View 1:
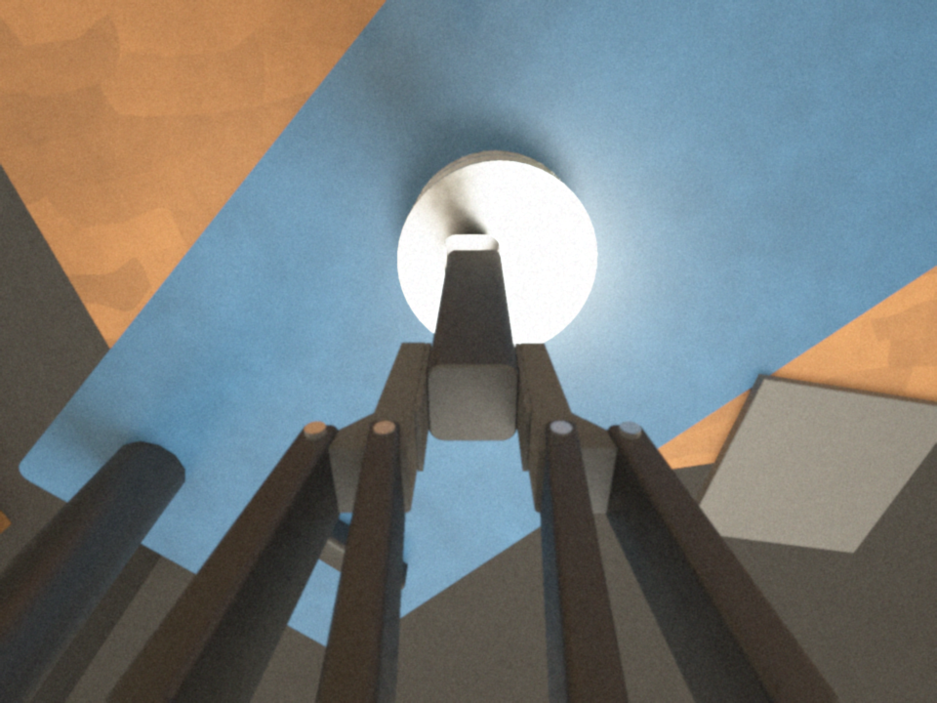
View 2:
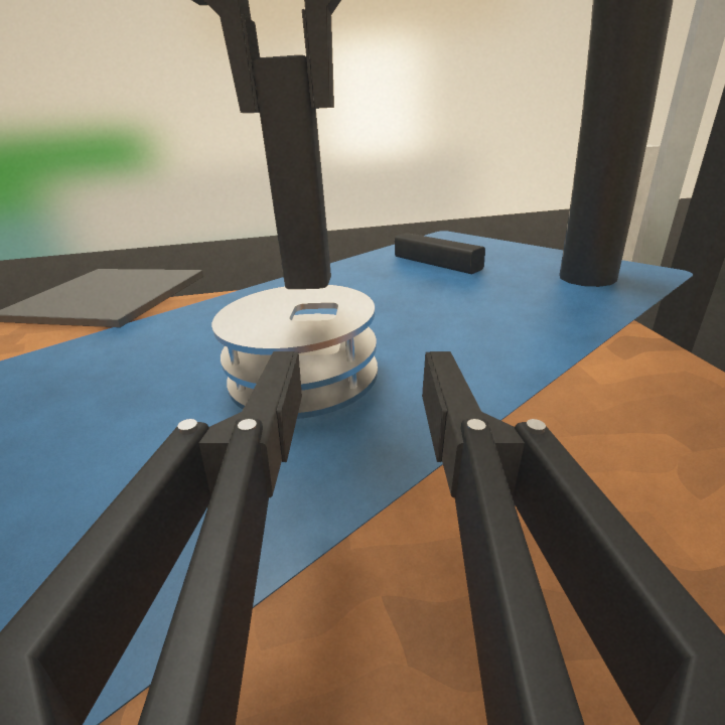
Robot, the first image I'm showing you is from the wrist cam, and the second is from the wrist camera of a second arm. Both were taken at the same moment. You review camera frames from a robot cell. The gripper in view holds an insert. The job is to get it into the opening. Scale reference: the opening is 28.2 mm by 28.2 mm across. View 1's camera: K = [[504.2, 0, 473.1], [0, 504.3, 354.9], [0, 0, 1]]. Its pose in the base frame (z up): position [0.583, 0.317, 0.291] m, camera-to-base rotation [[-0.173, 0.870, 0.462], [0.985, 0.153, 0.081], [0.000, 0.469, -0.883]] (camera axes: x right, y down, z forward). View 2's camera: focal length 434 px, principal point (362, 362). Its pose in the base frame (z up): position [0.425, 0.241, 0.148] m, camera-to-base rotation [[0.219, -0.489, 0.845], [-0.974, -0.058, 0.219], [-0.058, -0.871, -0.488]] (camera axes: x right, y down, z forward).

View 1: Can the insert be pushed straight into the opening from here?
Not yet. Shift the insert 1.2 mm left. Then guide it straight in.
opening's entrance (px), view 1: (471, 263)
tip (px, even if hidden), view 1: (474, 275)
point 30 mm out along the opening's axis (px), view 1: (471, 284)
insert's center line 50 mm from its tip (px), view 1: (473, 318)
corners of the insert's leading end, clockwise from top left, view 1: (448, 250), (500, 250), (499, 299), (449, 299)
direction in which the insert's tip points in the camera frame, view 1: [0.01, -0.47, 0.88]
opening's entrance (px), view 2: (314, 311)
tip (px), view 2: (308, 282)
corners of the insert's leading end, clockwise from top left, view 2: (292, 276), (331, 275), (326, 288), (285, 289)
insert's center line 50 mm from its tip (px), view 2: (298, 193)
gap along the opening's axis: 18.8 mm
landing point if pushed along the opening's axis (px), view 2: (312, 311)
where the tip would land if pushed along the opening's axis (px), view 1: (474, 262)
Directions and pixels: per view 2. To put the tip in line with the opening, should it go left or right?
right
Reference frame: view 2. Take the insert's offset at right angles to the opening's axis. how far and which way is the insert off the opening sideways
1.2 mm left
